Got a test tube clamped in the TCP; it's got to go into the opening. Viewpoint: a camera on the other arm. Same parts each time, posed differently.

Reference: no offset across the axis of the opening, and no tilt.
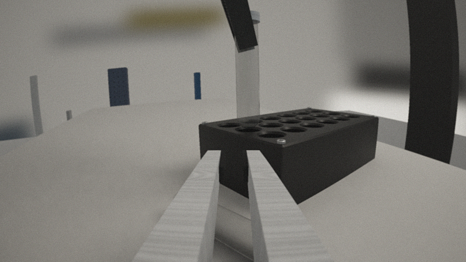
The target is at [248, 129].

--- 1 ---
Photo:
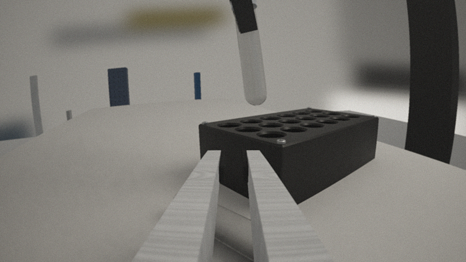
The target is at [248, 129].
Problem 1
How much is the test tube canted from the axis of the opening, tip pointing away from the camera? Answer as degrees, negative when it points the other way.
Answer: -6.6

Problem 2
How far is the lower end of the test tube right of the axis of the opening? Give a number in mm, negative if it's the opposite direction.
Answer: 8

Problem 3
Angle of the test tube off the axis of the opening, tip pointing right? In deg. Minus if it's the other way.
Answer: 5.7

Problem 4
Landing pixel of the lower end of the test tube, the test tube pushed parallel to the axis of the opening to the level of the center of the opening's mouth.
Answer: [257, 127]

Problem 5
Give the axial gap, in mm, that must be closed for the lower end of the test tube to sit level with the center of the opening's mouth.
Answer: 20 mm

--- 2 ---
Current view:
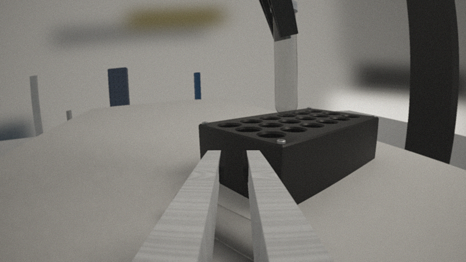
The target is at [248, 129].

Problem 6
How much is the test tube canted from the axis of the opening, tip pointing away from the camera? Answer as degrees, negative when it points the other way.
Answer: 0.0

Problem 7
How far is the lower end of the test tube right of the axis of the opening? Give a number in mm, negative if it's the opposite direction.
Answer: 32

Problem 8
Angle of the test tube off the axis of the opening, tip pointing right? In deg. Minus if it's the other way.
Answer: 0.0

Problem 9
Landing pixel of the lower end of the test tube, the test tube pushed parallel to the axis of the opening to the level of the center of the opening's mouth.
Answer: [285, 128]

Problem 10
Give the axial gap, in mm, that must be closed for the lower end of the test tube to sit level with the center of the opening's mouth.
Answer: 11 mm

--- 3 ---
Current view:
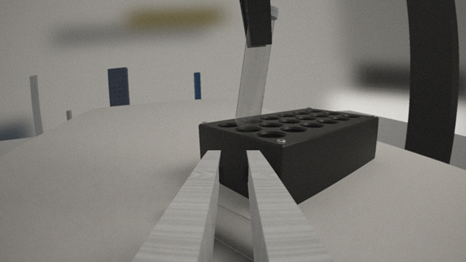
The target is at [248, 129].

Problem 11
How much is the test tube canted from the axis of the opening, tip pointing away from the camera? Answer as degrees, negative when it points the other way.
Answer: 2.4

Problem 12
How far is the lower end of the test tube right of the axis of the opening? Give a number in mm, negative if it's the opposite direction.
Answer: -2

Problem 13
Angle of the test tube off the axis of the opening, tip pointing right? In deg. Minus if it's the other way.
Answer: -9.2

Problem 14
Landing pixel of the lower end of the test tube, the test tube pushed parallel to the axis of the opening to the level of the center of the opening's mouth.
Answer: [246, 133]

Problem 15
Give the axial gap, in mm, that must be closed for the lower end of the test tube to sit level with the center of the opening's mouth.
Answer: 2 mm

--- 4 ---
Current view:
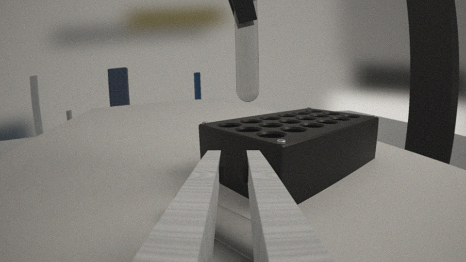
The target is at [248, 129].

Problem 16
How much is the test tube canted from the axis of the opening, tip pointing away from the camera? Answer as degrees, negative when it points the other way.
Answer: 1.8

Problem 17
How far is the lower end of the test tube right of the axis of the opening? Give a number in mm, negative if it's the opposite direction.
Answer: 0

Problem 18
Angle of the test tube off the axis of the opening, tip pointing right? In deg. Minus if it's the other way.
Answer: -0.3

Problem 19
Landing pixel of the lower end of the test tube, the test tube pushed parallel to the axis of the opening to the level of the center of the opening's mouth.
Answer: [248, 128]

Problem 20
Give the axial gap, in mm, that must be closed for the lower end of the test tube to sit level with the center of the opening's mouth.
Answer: 23 mm

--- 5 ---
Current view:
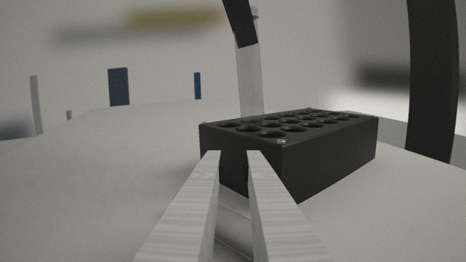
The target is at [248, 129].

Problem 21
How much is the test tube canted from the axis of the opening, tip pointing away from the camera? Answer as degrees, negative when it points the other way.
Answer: 0.7

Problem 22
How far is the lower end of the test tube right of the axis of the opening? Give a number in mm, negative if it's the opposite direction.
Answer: 4

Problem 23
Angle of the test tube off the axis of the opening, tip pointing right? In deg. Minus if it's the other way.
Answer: 3.2

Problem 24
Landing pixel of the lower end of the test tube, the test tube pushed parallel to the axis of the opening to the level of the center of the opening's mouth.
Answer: [253, 130]

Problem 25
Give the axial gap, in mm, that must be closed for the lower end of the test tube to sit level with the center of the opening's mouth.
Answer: 3 mm

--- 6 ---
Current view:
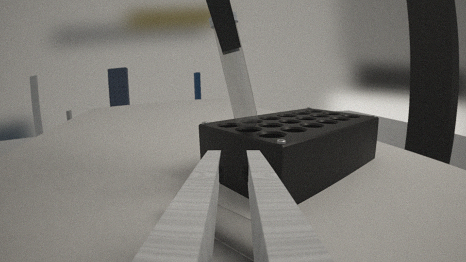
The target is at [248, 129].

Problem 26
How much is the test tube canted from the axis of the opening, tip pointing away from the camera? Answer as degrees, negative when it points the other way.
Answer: 0.8

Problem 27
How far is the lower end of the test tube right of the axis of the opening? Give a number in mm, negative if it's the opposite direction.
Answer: 0

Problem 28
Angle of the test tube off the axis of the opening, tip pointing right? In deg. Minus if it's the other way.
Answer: 11.4

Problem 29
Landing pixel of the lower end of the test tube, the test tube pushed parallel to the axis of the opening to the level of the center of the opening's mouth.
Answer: [248, 129]

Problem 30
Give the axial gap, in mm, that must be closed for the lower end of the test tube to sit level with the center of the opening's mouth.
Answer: 1 mm

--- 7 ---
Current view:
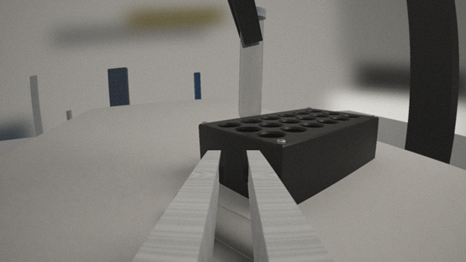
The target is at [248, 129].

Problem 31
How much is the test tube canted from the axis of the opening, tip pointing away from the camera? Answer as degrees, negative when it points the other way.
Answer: 0.7

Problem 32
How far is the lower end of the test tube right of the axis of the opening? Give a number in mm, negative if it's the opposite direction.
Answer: 1

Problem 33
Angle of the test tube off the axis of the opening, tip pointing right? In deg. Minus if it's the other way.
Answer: -2.8

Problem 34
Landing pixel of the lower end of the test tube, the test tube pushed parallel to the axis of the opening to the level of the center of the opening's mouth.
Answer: [249, 128]

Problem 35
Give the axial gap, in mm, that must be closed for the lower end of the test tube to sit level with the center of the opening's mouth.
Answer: 5 mm
